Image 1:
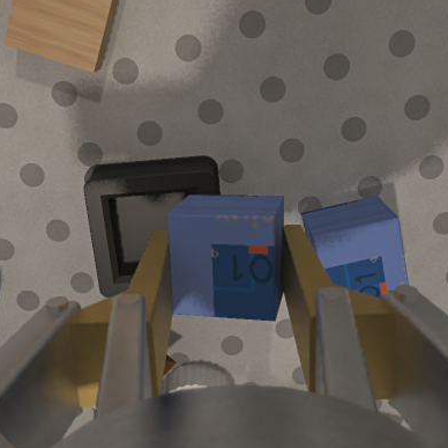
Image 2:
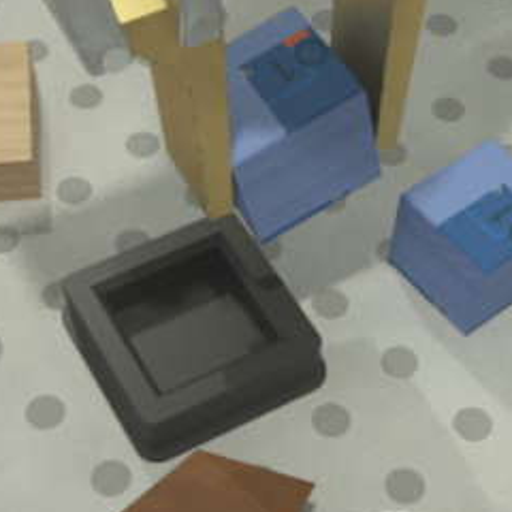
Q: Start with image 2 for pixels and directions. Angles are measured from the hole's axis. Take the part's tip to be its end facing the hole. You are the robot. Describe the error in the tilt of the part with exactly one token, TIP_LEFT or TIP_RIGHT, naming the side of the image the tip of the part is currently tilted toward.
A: TIP_RIGHT

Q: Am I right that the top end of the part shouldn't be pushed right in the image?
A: No

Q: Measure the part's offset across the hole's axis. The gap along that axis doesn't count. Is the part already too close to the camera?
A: No

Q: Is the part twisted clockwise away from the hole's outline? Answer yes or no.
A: Yes

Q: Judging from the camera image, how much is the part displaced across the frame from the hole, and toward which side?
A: 22.1 mm toward the right
